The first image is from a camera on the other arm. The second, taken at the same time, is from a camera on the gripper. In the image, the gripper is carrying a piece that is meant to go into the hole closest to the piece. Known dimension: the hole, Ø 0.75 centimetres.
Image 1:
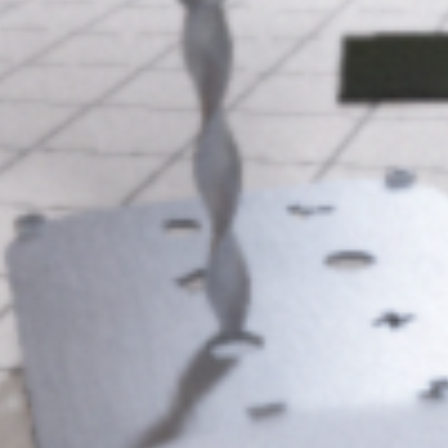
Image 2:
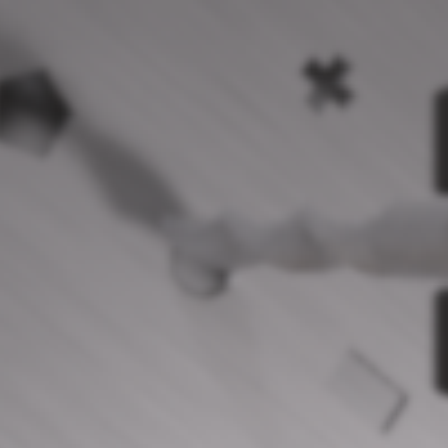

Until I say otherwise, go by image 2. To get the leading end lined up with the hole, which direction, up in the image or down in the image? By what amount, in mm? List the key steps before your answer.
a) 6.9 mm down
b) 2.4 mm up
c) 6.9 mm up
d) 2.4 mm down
Leading end at (185, 235), hole at (206, 258)
Gap along the axis ≈ 1.1 mm
Pushed straight in, it lands at (181, 235)
Its miss has a component of 22.3 px up in the image
Scale that way ≈ 9.38 px/mm
Offset = 22.3 / 9.38 = 2.4 mm
Answer: d
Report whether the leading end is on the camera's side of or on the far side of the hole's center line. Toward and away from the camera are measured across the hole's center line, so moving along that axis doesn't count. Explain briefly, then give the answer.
Image 2: leading end at (185, 235), hole at (206, 258)
Image 1: leading end at (230, 326), hole at (235, 343)
Let g be the gap along the axis, d the offset away from image 2's camera, and s the offset downward in image 2
s ≈ -2.4 mm
In image 2 it looks -2.2 mm out along the axis: 0.4 g + 0.92 d + 0.01 s = -2.2
In image 1 it looks 2.6 mm out along the axis: 0.9 g - 0.29 d - 0.31 s = 2.6
Solving: g = 1.1 mm, d = -2.9 mm
Answer: Camera's side
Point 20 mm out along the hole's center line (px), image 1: (224, 214)
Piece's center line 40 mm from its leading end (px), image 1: (207, 57)
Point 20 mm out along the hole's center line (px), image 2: (287, 259)
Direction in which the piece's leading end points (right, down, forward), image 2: [-0.49, -0.01, 0.87]
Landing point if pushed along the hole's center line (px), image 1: (231, 333)
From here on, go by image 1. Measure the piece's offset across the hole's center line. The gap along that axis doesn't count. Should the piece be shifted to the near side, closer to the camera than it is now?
Yes
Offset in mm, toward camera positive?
-3.7 mm
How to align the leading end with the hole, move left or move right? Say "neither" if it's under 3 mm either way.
neither
